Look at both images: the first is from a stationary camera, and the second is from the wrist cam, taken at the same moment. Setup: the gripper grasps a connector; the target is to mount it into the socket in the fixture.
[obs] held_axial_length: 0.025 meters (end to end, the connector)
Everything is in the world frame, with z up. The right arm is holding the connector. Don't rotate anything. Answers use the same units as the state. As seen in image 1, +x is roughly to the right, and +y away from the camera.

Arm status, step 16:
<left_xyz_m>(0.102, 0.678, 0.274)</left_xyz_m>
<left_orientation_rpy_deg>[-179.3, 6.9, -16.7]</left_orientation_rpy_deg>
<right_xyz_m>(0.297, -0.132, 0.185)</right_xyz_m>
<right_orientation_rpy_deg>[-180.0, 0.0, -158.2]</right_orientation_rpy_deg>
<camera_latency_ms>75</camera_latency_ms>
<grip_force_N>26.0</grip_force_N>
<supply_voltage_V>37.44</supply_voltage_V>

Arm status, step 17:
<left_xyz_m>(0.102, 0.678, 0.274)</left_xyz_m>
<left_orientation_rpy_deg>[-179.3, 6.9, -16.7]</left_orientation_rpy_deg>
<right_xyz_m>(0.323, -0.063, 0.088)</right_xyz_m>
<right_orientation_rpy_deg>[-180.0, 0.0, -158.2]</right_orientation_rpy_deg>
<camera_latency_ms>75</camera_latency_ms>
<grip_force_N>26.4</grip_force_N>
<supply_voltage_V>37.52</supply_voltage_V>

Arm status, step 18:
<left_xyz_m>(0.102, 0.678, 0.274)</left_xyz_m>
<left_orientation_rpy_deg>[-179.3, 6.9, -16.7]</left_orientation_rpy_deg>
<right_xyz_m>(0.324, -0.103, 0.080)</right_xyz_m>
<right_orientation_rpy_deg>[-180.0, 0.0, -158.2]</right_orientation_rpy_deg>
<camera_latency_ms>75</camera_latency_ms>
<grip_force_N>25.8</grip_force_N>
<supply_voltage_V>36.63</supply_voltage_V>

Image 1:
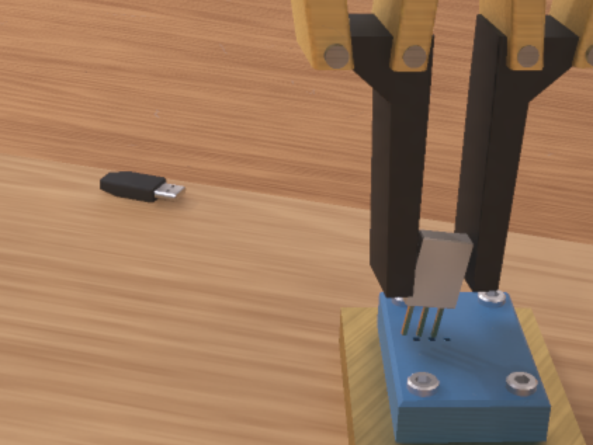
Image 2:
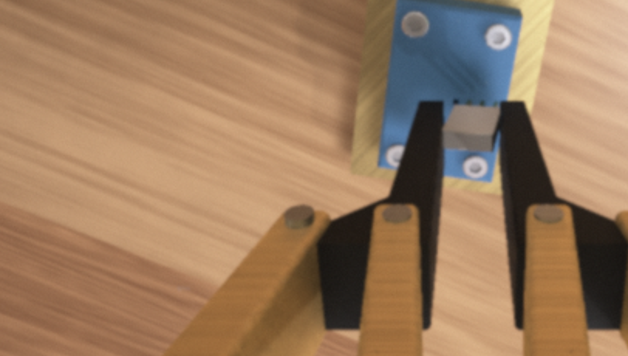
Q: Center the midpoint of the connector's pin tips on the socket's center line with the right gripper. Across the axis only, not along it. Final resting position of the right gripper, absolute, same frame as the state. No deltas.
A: (0.327, -0.100, 0.080)

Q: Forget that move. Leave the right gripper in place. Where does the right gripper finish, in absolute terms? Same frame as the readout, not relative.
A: (0.324, -0.103, 0.080)

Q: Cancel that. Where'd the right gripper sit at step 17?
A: (0.323, -0.063, 0.088)
